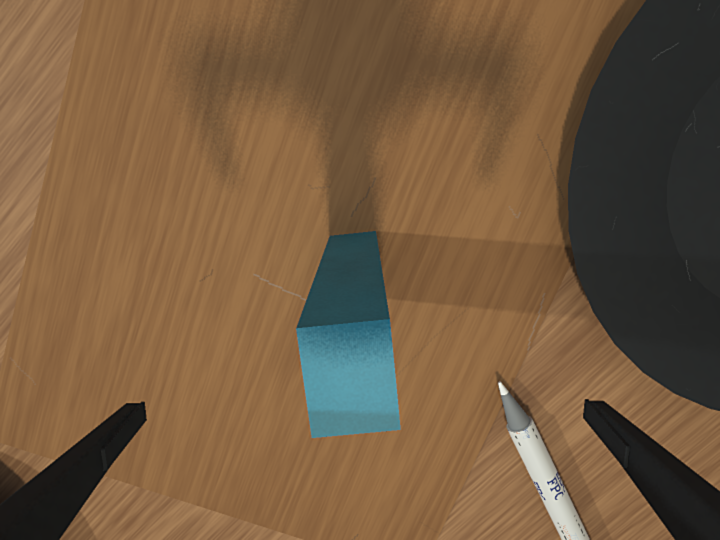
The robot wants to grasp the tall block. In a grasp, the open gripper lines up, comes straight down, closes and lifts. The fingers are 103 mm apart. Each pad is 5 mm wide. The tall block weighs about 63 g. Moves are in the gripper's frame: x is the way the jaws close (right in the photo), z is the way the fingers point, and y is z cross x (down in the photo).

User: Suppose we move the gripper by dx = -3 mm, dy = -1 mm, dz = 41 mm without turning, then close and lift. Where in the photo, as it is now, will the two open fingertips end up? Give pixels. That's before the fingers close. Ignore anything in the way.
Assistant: (189, 343) and (518, 341)

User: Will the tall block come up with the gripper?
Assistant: Yes.

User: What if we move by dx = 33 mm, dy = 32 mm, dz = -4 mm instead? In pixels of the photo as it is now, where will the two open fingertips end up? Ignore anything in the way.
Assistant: (289, 537) and (714, 535)

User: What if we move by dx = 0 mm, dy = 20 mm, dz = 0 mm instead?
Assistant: (154, 485) and (575, 483)

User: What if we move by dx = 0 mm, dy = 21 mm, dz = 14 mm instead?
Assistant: (175, 455) and (554, 453)

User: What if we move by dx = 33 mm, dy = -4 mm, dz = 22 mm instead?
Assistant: (296, 356) and (672, 353)
